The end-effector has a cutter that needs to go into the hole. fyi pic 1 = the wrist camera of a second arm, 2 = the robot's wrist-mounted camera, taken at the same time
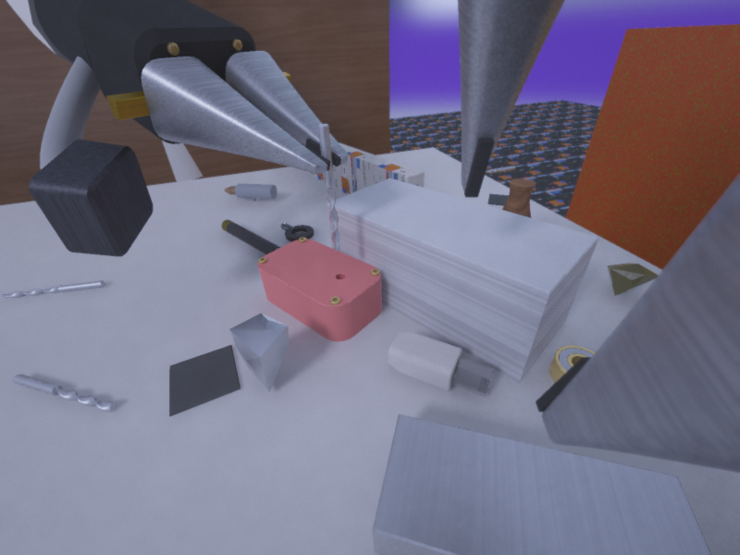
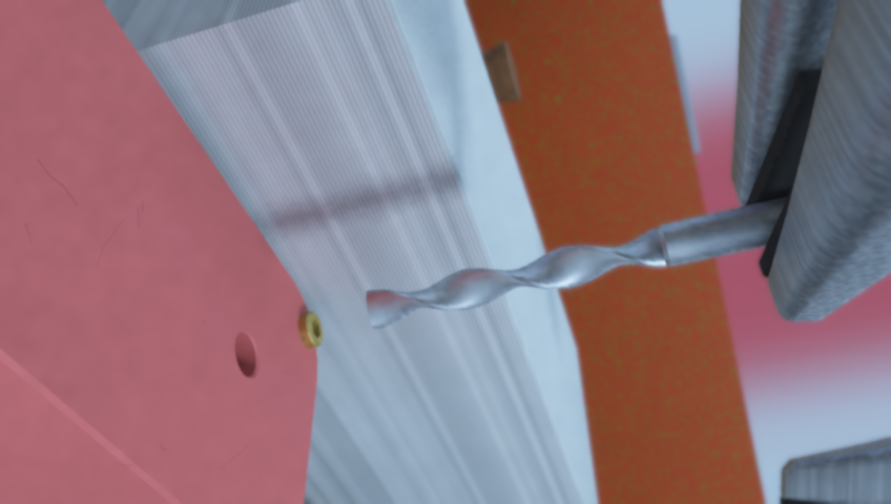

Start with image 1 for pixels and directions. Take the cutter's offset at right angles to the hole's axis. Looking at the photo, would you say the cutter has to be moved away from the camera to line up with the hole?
No
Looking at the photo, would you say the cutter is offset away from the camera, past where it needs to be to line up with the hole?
Yes
